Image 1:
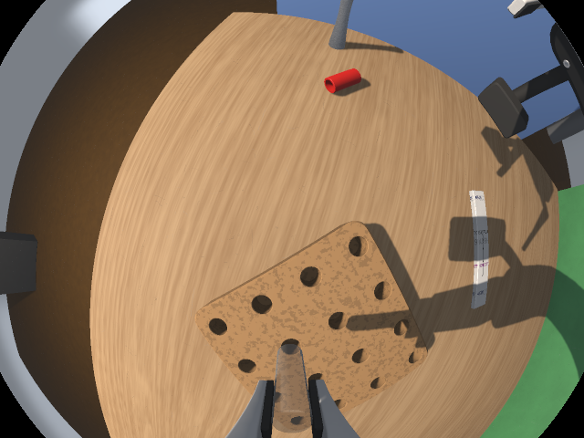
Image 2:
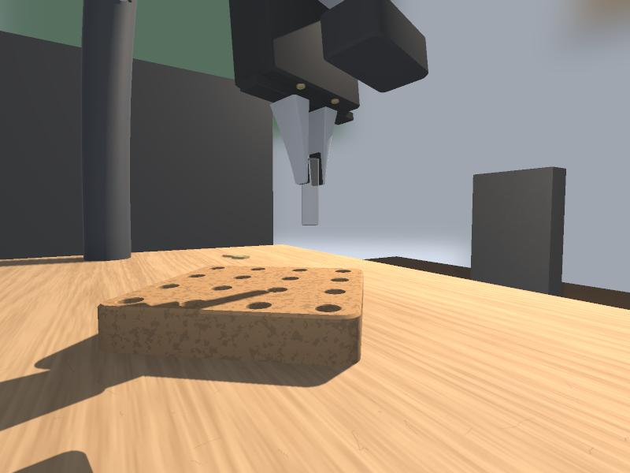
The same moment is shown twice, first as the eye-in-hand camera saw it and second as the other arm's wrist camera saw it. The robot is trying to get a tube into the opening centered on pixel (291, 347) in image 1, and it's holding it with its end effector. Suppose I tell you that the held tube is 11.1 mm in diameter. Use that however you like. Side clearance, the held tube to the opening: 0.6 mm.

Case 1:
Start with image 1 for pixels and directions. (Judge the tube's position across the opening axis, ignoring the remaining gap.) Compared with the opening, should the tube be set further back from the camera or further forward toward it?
Further back
